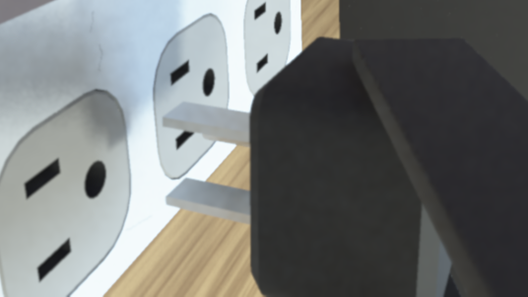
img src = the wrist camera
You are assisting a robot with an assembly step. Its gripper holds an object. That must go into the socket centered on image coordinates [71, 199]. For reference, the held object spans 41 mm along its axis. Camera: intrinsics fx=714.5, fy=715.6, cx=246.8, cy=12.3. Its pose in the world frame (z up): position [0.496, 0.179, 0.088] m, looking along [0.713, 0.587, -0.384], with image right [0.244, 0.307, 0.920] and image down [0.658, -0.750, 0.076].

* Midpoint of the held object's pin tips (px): (188, 138)
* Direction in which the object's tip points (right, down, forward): [-0.92, -0.10, 0.39]
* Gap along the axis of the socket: 10.0 mm
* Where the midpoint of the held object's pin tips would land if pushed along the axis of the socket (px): (134, 129)

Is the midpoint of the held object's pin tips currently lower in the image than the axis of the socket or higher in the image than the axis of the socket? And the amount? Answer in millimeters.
11.8 mm higher

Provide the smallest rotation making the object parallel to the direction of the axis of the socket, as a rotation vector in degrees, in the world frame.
[-1, -1, 0]

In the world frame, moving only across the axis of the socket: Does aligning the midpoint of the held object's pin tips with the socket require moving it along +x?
No

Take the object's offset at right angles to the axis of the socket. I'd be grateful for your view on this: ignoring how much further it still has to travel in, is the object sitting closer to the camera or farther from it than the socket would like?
farther

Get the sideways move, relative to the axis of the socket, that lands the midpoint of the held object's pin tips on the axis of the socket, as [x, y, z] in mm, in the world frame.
[-6.8, -16.1, 0.0]

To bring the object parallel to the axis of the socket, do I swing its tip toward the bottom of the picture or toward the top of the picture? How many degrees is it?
1.3° down

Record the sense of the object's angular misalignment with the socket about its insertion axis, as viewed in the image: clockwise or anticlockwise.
clockwise
